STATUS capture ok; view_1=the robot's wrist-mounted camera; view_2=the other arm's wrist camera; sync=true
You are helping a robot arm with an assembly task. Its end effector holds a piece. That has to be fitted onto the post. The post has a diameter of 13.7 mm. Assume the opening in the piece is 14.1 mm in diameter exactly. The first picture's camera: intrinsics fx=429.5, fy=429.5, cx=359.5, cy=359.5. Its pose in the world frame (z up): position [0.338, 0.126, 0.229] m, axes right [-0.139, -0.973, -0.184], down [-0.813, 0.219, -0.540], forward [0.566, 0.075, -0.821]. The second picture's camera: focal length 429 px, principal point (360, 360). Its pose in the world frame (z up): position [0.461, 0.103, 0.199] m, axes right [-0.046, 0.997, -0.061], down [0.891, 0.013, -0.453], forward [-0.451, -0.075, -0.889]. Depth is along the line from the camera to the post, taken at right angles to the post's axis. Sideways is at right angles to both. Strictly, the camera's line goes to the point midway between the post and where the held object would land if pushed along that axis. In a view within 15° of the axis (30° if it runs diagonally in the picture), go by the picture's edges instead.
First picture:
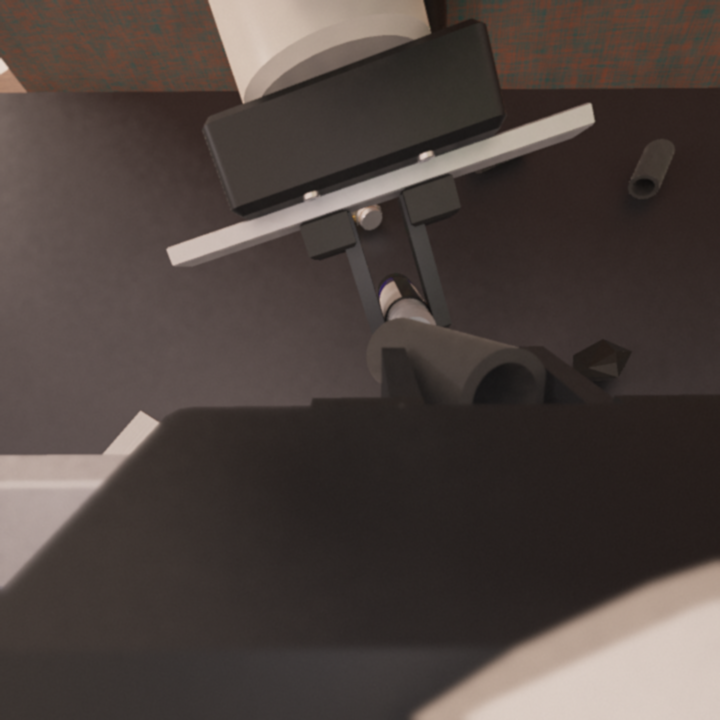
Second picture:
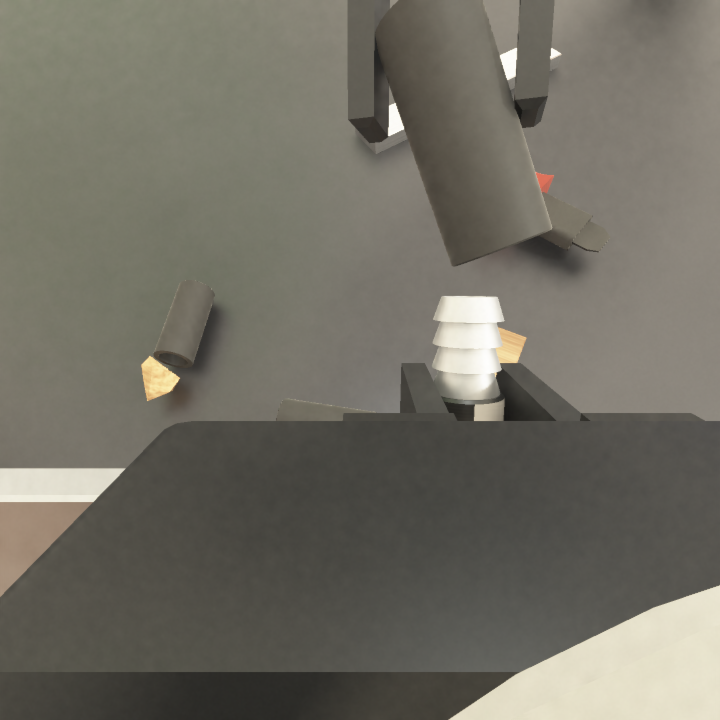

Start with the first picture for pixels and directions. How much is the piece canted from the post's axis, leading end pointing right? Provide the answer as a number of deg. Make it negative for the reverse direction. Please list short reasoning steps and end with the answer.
Leading end at (399, 353)
30 mm back along its center line: (462, 381)
If it were straight, that would be at (412, 399)
The difference has a component of 53.6 px right
At about 4.96 px/mm, that's 53.6 / 4.96 = 10.8 mm
Its back end leans asin(10.8 / 30) = 21° that way, so its leading end points left
So: -21
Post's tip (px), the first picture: (415, 334)
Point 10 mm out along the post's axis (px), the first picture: (420, 345)
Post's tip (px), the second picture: (469, 296)
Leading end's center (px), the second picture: (500, 248)
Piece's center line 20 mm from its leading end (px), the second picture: (466, 146)
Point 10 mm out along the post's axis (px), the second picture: (471, 244)
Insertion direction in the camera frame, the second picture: [0.00, 0.98, 0.17]
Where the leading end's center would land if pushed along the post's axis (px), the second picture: (497, 296)
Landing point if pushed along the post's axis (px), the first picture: (396, 343)
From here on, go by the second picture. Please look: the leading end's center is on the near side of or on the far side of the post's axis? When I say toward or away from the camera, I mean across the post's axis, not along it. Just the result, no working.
Far side
